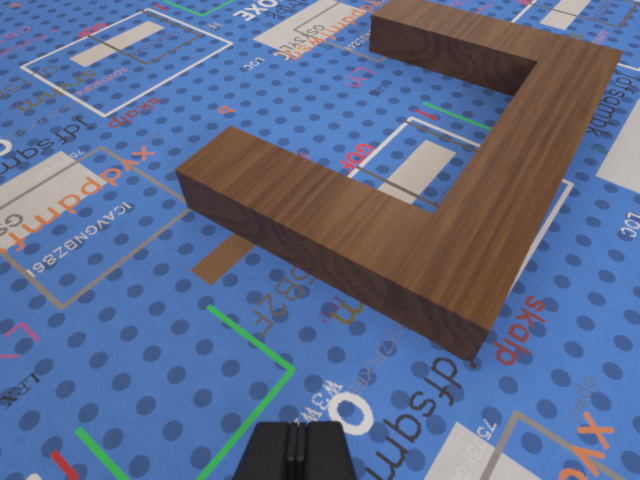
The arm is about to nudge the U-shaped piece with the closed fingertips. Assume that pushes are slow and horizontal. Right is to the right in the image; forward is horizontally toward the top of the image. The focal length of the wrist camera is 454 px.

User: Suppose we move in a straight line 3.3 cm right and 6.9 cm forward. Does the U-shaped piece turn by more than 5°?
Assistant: No.

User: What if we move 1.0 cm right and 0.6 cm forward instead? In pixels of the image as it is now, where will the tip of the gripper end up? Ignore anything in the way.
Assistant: (339, 421)

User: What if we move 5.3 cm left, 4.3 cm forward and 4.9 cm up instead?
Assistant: (47, 173)

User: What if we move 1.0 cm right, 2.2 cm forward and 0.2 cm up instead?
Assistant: (338, 358)
